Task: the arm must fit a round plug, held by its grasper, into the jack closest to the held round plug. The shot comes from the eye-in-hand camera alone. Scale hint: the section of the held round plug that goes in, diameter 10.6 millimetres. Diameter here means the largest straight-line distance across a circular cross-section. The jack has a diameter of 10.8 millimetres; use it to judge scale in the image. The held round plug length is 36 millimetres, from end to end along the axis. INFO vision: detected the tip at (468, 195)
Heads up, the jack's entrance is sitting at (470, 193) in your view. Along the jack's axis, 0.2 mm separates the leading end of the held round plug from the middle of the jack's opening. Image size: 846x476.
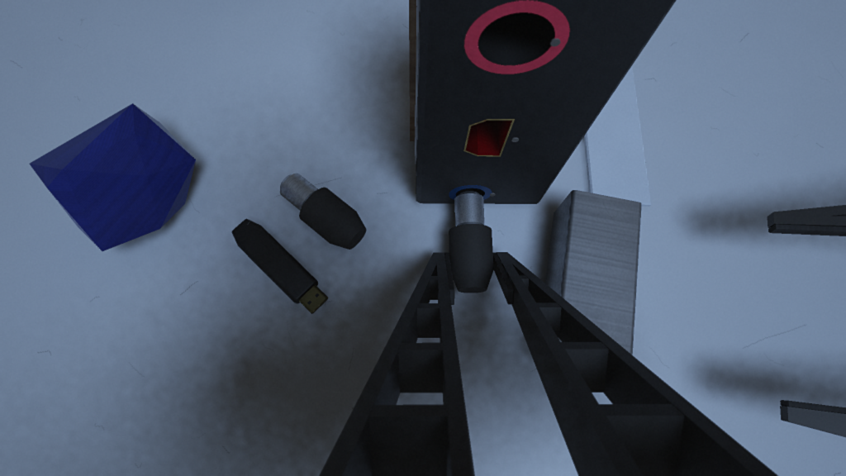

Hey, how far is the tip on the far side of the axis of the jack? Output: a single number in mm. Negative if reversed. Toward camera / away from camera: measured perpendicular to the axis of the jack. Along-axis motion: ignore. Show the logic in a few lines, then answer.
Tip at (468, 195), jack at (470, 193)
Gap along the axis ≈ 0.2 mm
Pushed straight in, it lands at (468, 194)
Its miss has a component of 0.7 px to the far side
Scale that way ≈ 1.06 px/mm
Offset = 0.7 / 1.06 = 0.7 mm
Final answer: +0.7
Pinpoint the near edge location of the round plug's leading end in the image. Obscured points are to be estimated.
(468, 191)
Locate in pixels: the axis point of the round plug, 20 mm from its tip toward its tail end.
(470, 246)
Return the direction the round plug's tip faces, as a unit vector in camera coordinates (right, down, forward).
[0.00, -0.95, 0.31]
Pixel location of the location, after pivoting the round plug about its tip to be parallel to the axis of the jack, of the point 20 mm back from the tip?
(470, 246)
